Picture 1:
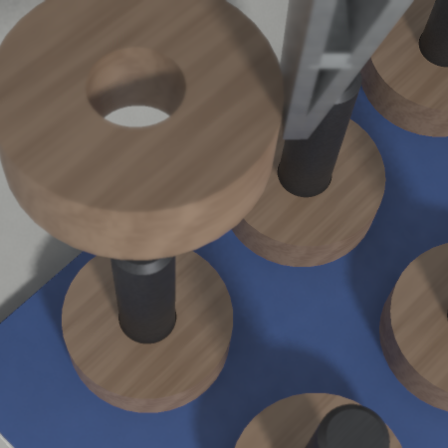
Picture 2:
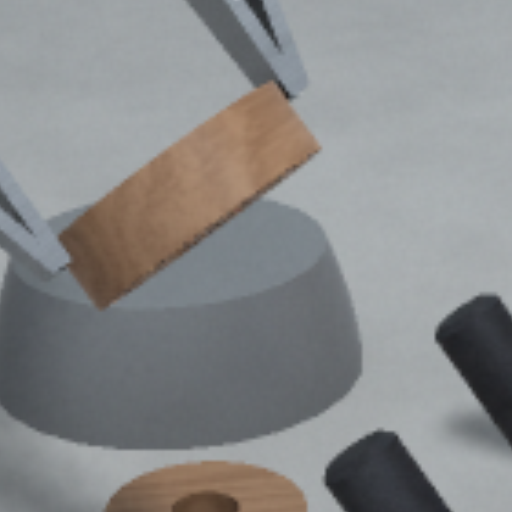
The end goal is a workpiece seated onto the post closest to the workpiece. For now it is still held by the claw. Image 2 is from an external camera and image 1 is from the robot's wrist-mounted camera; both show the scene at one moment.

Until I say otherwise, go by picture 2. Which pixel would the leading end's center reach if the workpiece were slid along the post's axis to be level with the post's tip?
(366, 447)
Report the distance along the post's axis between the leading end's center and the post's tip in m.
0.0456 m
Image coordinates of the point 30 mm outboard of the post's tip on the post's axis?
(253, 310)
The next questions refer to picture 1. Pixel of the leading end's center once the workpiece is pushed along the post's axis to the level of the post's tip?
(145, 259)
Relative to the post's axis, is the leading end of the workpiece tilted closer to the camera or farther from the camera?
closer
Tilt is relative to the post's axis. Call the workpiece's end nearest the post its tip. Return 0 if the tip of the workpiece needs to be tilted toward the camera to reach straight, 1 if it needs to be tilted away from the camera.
1
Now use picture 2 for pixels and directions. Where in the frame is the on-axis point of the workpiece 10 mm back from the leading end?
(175, 183)
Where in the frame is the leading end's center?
(210, 231)
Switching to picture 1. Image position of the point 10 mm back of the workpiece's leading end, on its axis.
(136, 103)
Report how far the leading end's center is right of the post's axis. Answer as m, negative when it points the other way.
0.0006
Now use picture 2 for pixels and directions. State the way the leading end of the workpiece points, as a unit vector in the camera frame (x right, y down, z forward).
[0.59, 0.81, 0.00]
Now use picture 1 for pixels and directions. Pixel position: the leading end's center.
(138, 142)
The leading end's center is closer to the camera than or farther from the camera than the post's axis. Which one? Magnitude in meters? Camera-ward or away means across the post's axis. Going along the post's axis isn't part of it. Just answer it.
closer, 0.0046 m
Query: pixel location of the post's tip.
(141, 240)
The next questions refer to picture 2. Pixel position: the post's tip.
(354, 450)
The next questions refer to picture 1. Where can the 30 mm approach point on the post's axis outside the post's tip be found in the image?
(136, 168)
